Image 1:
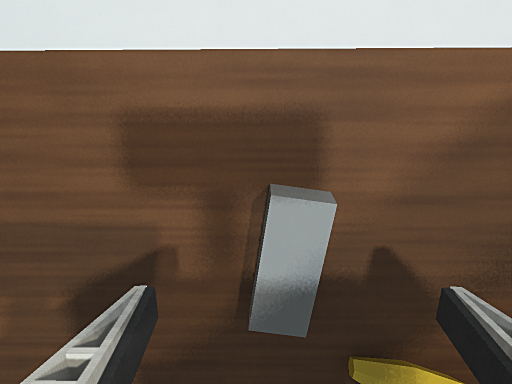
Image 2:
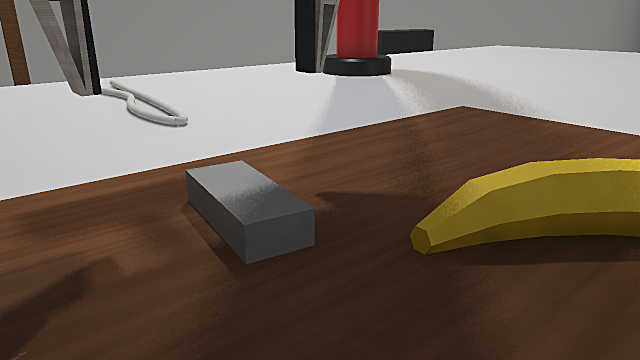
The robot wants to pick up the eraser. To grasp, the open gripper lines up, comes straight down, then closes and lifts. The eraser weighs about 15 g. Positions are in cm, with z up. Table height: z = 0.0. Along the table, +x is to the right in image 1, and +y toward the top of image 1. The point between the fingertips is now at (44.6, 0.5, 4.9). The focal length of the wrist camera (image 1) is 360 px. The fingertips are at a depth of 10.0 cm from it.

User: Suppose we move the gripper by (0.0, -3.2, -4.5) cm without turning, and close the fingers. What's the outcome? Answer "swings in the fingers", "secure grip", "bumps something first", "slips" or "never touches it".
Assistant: secure grip

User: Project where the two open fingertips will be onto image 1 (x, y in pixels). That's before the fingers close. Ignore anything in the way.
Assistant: (193, 298) and (376, 299)
